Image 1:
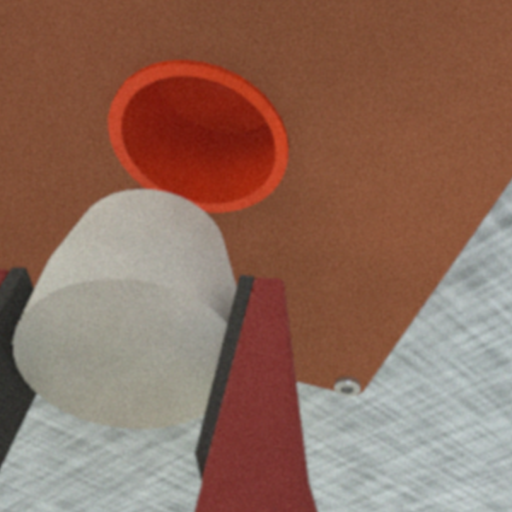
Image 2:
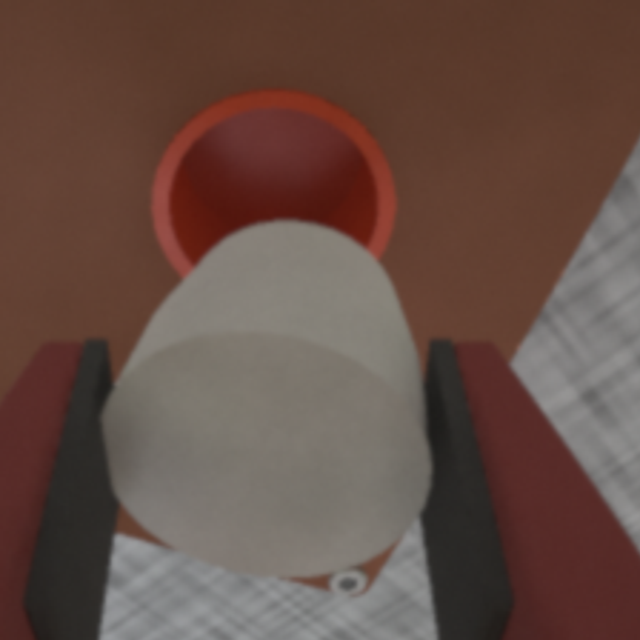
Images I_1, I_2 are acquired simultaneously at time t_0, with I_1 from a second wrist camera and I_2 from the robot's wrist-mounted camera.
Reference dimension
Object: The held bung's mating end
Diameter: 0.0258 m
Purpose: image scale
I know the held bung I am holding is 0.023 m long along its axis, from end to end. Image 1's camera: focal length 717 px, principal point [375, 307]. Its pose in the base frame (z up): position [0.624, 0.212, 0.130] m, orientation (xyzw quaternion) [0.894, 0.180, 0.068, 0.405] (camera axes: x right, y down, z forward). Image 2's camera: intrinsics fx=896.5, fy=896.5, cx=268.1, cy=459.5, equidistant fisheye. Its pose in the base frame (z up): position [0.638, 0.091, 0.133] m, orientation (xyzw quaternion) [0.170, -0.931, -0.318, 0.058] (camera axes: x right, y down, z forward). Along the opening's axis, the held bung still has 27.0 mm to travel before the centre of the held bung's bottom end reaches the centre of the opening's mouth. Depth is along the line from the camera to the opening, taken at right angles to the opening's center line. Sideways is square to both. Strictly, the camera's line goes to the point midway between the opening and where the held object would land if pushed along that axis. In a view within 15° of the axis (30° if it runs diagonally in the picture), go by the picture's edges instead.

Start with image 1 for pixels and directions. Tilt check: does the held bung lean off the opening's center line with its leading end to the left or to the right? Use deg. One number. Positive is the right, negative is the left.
-5

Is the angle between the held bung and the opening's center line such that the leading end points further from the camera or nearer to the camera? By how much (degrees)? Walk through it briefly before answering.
Leading end at [152, 249]
20 mm back along its center line: [134, 345]
If it were straight, that would be at [117, 356]
The difference has a component of 12.7 px nearer to the camera
At about 4.49 px/mm, that's 12.7 / 4.49 = 2.8 mm
Its tail end leans asin(2.8 / 20) = 8° that way, so its leading end points further from the camera
=> 8° further
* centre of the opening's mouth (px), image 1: [199, 144]
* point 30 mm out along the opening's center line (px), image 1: [161, 267]
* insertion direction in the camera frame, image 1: [0.02, -0.75, 0.66]
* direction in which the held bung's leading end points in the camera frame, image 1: [-0.11, -0.68, 0.73]
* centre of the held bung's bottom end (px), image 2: [293, 314]
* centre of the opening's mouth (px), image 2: [273, 208]
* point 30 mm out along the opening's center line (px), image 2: [275, 322]
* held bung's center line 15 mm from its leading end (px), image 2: [274, 409]
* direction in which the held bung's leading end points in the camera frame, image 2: [0.13, -0.68, 0.72]
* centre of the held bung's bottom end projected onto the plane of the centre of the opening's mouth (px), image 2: [287, 213]
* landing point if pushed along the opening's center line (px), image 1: [188, 141]

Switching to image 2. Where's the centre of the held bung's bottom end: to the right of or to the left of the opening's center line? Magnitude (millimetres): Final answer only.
1.8 mm right
